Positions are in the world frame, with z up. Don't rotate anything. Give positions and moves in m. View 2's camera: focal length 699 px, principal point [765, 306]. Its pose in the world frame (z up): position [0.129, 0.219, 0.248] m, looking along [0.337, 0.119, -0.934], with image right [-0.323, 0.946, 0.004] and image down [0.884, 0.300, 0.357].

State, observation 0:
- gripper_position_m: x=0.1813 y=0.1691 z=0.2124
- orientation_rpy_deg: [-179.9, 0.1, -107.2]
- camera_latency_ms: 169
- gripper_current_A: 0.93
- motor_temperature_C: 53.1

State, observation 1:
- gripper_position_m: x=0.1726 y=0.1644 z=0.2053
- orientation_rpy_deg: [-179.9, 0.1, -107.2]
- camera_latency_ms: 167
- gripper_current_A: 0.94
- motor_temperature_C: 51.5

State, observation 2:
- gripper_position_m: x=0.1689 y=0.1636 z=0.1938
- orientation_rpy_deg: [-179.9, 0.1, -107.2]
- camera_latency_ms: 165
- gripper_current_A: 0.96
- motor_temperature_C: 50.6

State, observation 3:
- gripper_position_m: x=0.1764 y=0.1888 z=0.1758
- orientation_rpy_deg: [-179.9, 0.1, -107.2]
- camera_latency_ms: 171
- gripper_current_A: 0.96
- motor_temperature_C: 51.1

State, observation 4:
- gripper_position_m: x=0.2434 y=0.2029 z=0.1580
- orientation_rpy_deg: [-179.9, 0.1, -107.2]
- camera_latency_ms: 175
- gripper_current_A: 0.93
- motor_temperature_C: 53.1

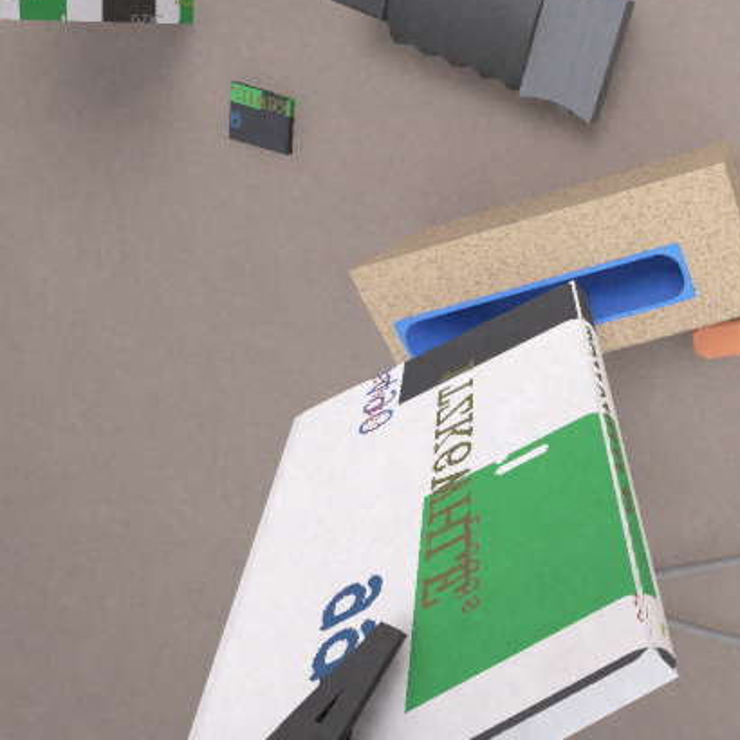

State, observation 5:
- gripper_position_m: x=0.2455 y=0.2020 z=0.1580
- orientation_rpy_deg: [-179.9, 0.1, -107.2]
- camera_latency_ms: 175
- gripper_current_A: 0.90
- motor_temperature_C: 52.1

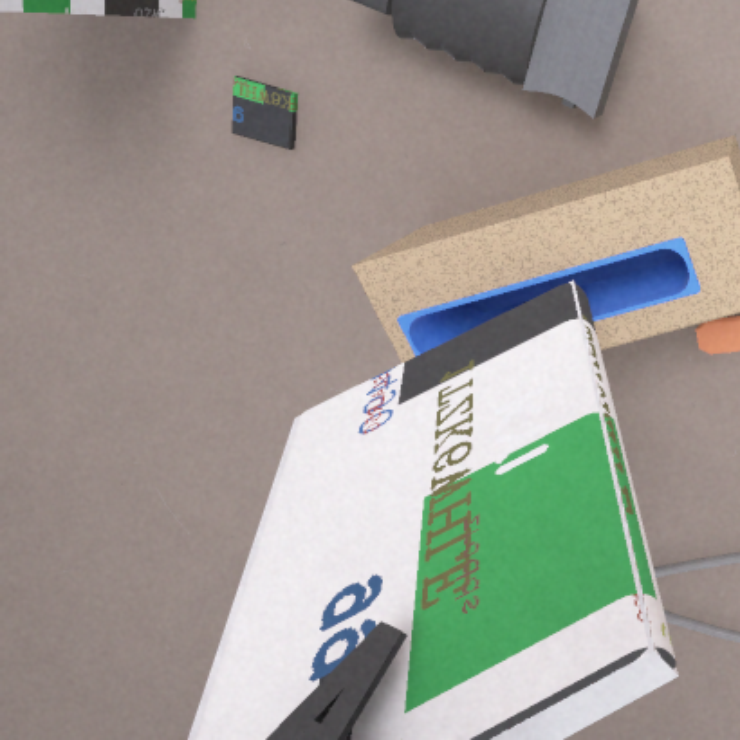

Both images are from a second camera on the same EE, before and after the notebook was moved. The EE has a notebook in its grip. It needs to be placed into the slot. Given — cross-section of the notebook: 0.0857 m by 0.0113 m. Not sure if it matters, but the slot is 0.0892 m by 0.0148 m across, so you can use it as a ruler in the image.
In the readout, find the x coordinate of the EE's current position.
0.2455 m

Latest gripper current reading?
0.90 A

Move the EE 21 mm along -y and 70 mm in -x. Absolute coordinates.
x=0.1755 y=0.1810 z=0.1580

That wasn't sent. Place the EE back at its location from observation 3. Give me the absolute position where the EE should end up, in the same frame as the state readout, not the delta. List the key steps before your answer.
Now at x=0.2455 y=0.2020 z=0.1580
Move by x=-0.0691 y=-0.0132 z=0.0178
x: 0.2455 - 0.0691 = 0.1764
y: 0.2020 - 0.0132 = 0.1888
z: 0.1580 + 0.0178 = 0.1758
Final answer: x=0.1764 y=0.1888 z=0.1758
